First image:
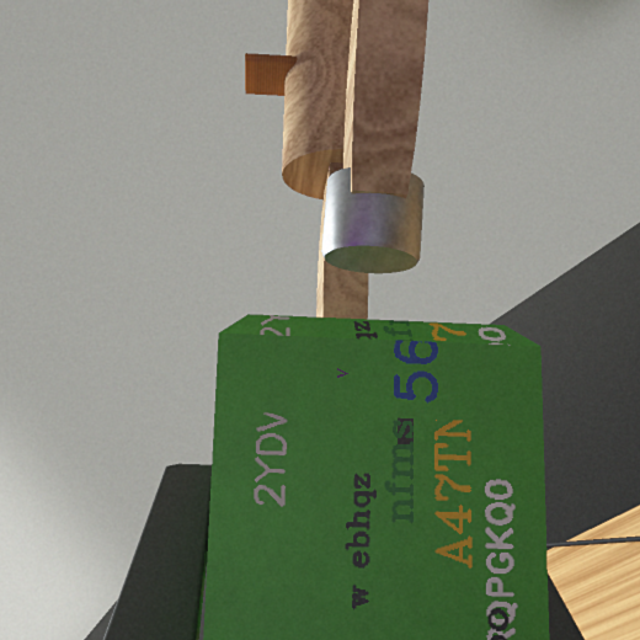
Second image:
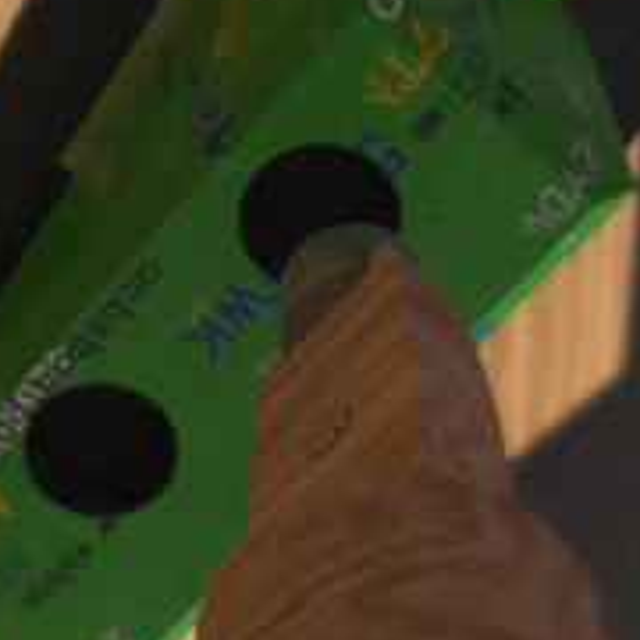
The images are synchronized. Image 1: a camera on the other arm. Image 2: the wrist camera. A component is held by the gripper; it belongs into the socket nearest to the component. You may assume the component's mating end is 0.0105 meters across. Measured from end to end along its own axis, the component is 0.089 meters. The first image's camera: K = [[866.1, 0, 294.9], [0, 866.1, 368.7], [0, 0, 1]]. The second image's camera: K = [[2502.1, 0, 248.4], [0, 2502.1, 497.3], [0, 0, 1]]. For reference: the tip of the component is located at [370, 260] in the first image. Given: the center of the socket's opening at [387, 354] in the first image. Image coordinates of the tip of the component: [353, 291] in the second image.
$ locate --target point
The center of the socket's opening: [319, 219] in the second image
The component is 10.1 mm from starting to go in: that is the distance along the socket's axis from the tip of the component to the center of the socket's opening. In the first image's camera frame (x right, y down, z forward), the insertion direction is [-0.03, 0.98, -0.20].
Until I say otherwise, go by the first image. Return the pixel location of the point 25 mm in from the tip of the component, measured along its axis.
[384, 45]
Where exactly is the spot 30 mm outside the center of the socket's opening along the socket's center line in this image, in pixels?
[389, 94]
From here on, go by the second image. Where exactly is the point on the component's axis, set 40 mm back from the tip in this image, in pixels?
[388, 576]
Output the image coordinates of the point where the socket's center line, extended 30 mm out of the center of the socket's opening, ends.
[340, 423]
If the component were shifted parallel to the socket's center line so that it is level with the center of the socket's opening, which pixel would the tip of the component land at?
[346, 229]
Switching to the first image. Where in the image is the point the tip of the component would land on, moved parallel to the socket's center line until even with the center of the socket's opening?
[369, 352]
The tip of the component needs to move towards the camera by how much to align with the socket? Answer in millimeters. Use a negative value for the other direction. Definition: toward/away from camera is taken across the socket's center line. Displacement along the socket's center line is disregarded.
-0.9
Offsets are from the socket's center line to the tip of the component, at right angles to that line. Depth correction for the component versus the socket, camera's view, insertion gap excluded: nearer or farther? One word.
farther
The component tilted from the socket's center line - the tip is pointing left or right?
left
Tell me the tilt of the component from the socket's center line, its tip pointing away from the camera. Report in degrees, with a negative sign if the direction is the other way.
2
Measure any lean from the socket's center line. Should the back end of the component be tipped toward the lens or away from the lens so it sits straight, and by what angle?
Away from the lens, 2°
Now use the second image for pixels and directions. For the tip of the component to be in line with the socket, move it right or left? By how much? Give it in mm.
left, 1.8 mm
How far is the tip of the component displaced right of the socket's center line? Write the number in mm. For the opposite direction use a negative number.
1.8
